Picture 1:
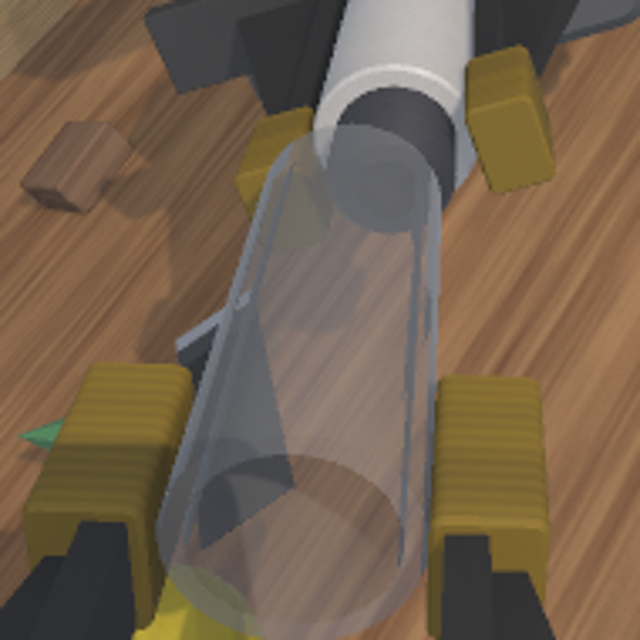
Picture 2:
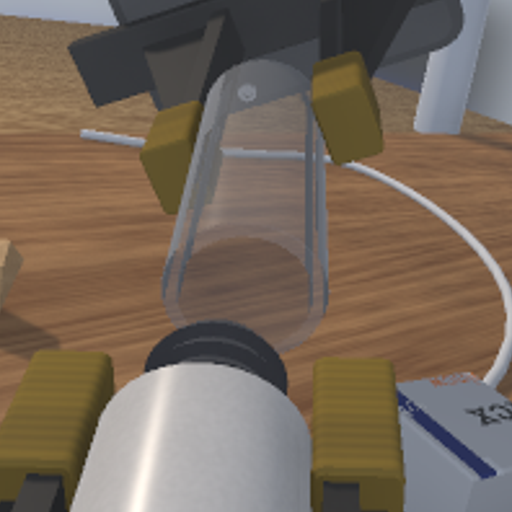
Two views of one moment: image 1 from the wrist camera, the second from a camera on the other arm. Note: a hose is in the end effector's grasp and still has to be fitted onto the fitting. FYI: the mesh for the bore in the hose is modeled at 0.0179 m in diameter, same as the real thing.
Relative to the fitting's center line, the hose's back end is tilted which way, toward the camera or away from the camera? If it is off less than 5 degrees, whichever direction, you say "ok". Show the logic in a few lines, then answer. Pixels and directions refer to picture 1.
If it were straight, the hose would be seen about 33° from end-on
It's seen about 31° from end-on
Its back end leans 33 - 31 = 2° toward the camera, so its leading end points away from the camera
Answer: ok
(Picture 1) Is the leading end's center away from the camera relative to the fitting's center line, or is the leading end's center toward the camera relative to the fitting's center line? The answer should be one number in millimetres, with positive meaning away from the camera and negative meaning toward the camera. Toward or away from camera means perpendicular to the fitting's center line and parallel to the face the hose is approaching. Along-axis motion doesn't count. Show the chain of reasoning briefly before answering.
Picture 1: leading end at [352, 202], fitting at [388, 189]
Picture 2: leading end at [244, 294], fitting at [218, 364]
Let g be the gap along the axis, d the offset away from picture 1's camera, and s the offset to the right in picture 1
s ≈ -4.3 mm
In picture 1 it looks 2.1 mm out along the axis: 0.53 g + 0.85 d + 0.02 s = 2.1
In picture 2 it looks 9.0 mm out along the axis: 0.66 g - 0.6 d - 0.45 s = 9.0
Solving: g = 8.3 mm, d = -2.6 mm
Answer: -2.6
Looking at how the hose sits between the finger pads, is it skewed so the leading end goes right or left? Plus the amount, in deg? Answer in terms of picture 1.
left, 1 degree
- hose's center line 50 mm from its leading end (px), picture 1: [298, 515]
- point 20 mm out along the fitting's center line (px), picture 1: [376, 282]
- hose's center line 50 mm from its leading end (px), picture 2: [263, 121]
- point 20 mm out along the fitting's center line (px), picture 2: [234, 268]
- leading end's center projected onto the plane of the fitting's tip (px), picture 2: [238, 336]
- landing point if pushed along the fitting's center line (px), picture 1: [359, 167]
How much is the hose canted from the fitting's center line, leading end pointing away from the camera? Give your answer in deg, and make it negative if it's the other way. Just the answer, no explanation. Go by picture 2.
+1
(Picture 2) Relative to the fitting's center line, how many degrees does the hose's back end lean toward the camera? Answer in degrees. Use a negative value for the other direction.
+1
